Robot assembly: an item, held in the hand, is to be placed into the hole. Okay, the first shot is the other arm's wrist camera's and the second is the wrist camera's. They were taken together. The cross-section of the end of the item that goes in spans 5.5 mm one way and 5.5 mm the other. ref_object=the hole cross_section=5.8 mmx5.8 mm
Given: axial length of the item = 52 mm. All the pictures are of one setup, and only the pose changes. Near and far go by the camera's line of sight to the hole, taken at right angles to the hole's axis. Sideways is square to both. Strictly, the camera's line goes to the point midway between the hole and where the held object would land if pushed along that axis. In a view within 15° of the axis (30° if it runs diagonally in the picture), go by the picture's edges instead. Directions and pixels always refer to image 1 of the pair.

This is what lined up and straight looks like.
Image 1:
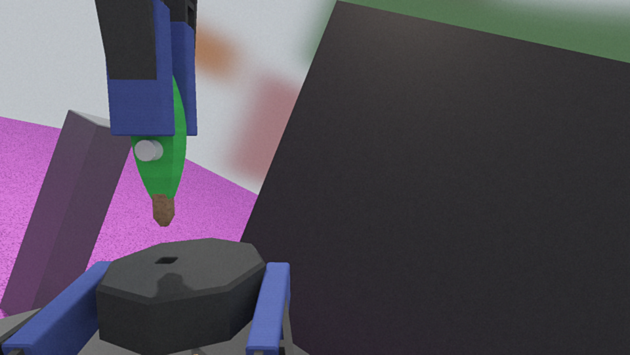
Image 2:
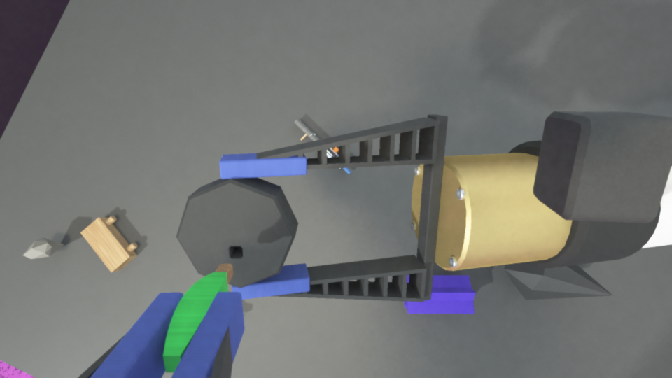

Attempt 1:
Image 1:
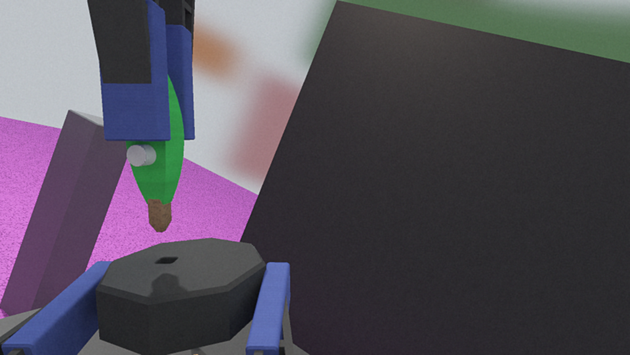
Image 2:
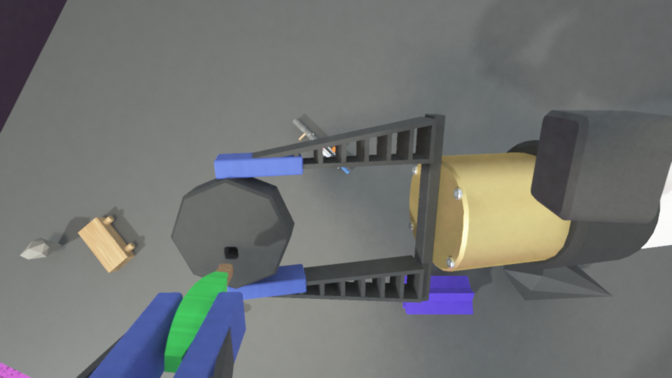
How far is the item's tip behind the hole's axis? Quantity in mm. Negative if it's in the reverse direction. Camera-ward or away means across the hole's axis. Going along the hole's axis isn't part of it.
-1
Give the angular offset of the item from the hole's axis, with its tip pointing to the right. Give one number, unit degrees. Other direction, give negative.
0
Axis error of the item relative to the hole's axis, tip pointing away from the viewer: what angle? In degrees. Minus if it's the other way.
0
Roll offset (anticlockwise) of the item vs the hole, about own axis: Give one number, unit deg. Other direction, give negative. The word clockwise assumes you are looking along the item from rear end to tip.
-8
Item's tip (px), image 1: (161, 231)
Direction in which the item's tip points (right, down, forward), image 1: [-0.01, 0.99, 0.13]
